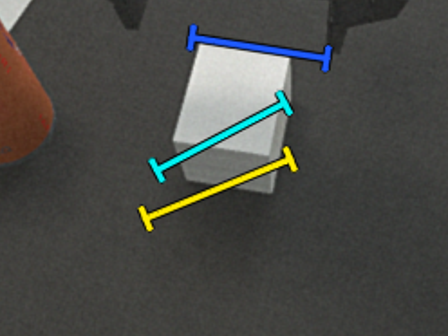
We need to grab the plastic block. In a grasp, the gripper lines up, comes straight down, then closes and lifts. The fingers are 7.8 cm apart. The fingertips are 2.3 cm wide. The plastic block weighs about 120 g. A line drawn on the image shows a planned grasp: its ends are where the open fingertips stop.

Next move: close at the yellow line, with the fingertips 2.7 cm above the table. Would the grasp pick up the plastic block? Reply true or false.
false
